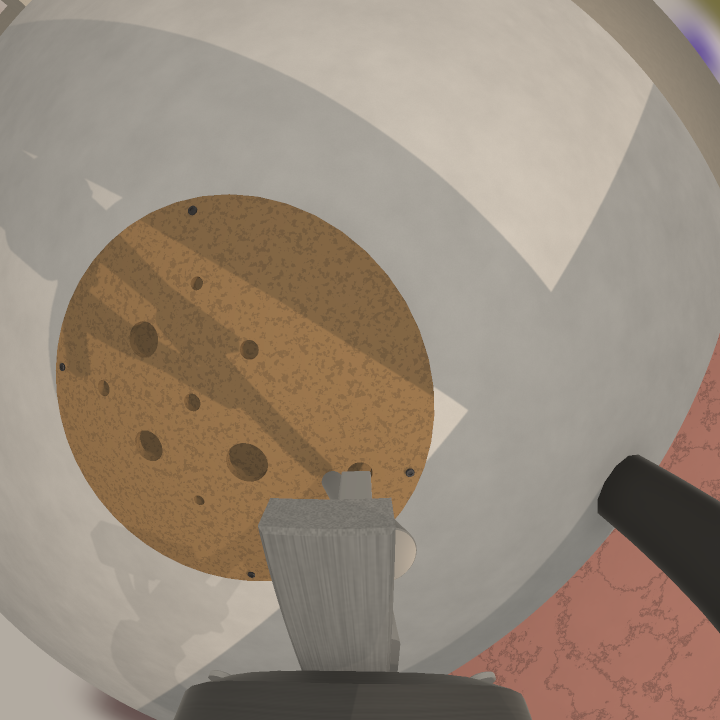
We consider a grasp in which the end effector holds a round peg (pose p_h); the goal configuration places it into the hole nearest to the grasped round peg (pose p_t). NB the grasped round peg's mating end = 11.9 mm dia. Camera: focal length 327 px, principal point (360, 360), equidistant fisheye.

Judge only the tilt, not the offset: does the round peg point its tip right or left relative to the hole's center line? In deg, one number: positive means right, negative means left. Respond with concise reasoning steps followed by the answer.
Tip at (332, 481)
10 mm back along its center line: (335, 486)
If it were straight, that would be at (332, 490)
The difference has a component of 3.8 px right
At about 1.93 px/mm, that's 3.8 / 1.93 = 2.0 mm
Its back end leans asin(2.0 / 10) = 12° that way, so its tip points left
Final answer: -12
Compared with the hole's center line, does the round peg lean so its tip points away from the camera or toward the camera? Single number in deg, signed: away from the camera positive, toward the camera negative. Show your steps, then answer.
Tip at (332, 481)
10 mm back along its center line: (335, 486)
If it were straight, that would be at (332, 490)
The difference has a component of 3.6 px toward the camera
At about 1.6 px/mm, that's 3.6 / 1.6 = 2.2 mm
Its back end leans asin(2.2 / 10) = 13° that way, so its tip points away from the camera
Final answer: 13
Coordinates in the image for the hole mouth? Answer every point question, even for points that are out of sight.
(359, 473)
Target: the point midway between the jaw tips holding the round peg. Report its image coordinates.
(357, 509)
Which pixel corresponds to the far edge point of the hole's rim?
(360, 484)
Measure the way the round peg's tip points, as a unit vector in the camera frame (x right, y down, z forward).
[-0.26, 0.08, 0.96]
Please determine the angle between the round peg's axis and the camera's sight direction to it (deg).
19
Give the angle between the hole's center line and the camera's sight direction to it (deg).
30
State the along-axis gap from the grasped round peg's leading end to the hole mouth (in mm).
7.0
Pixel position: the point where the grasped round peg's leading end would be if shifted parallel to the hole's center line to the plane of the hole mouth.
(332, 475)
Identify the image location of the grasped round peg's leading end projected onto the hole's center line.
(360, 479)
